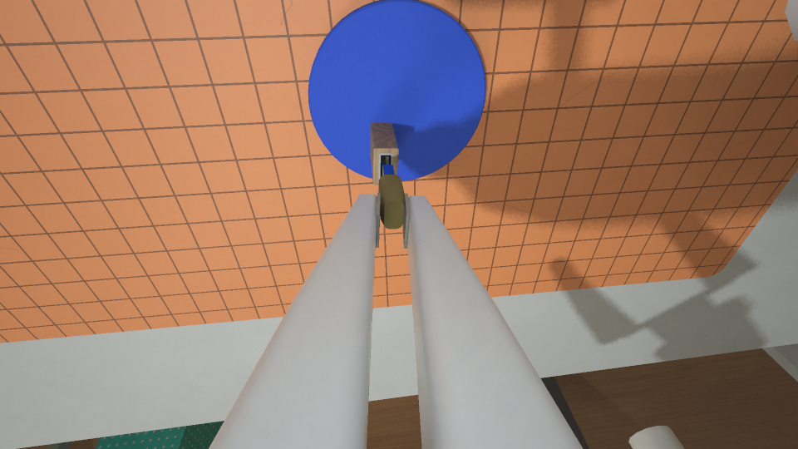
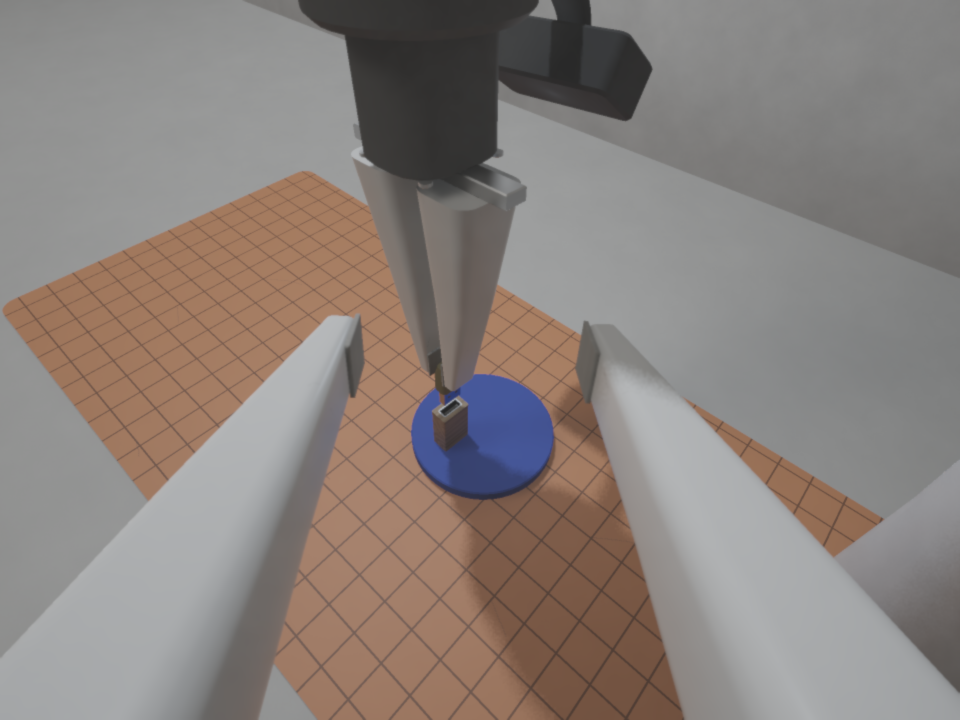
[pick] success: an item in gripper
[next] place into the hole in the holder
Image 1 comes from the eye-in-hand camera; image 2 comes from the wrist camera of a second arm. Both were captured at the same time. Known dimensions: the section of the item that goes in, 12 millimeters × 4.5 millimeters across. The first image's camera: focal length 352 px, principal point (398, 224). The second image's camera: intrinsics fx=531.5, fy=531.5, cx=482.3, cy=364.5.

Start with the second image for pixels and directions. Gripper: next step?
It's lined up and straight, so guide it straight in.
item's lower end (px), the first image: (387, 176)
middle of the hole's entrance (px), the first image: (385, 167)
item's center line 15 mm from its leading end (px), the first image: (390, 194)
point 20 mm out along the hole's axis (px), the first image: (389, 189)
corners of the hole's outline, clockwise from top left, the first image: (380, 154), (391, 154), (390, 179), (380, 179)
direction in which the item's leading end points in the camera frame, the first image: [-0.11, -0.59, 0.80]
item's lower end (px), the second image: (450, 398)
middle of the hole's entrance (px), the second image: (450, 407)
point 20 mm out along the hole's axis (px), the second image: (449, 386)
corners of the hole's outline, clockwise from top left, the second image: (439, 411), (455, 399), (460, 404), (445, 416)
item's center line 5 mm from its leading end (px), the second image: (449, 392)
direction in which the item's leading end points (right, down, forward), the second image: [-0.03, 0.65, 0.76]
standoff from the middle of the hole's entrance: 9.1 mm
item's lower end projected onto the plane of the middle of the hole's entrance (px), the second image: (450, 407)
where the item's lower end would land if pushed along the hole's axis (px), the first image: (385, 167)
